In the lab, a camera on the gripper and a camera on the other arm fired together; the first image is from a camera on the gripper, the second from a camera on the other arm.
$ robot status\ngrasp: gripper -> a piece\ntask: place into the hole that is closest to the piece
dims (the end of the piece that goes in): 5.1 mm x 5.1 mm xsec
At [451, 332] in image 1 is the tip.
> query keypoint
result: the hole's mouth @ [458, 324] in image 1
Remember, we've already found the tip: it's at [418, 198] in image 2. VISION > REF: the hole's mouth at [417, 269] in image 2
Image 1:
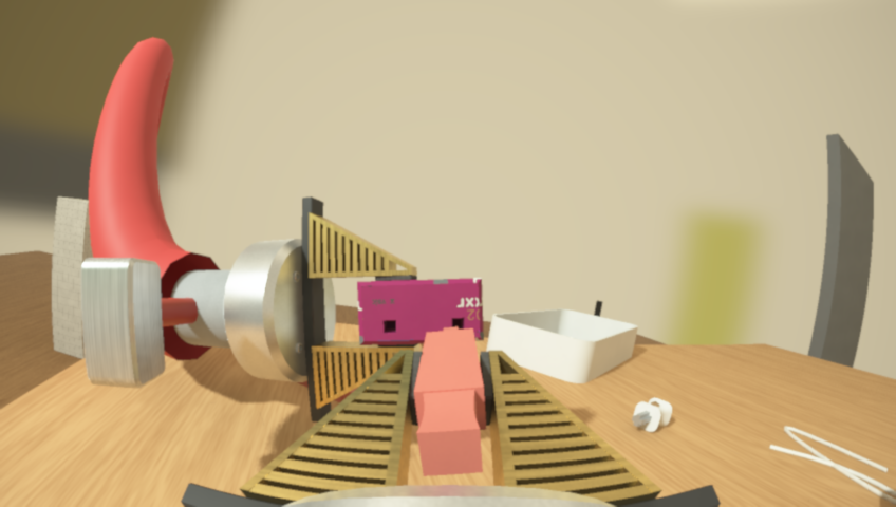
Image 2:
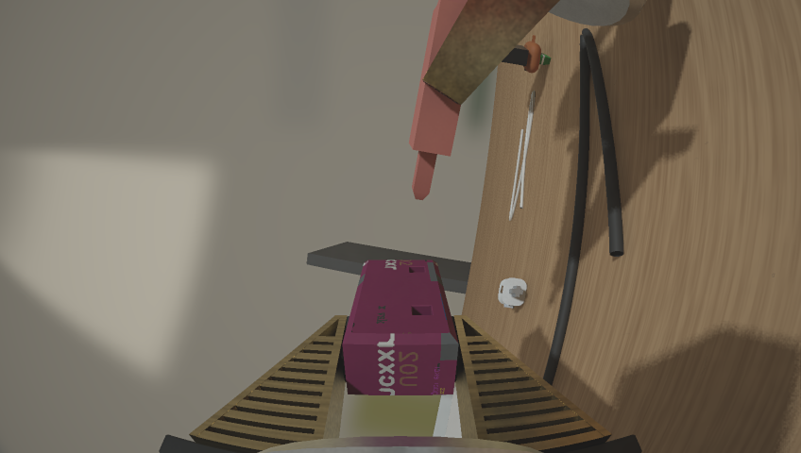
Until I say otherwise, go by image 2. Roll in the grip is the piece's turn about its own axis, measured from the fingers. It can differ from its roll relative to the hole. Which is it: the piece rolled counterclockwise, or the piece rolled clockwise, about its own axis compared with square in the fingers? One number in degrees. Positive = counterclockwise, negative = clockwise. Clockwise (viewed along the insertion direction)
5
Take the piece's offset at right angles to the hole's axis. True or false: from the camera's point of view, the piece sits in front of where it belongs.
True
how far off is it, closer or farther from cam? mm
closer, 5.4 mm
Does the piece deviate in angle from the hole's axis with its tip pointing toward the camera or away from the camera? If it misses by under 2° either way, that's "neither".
away
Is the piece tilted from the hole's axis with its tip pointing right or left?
left
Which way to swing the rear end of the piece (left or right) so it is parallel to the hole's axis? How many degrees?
left, 10°
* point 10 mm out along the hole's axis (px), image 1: [461, 326]
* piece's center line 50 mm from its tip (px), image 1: [451, 391]
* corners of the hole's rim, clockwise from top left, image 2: [409, 266], [424, 266], [425, 272], [409, 272]
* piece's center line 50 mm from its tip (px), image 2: [449, 40]
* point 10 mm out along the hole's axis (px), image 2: [417, 242]
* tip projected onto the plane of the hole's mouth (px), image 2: [417, 275]
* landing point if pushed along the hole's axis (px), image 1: [445, 324]
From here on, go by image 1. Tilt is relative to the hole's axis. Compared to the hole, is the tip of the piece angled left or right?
Right.
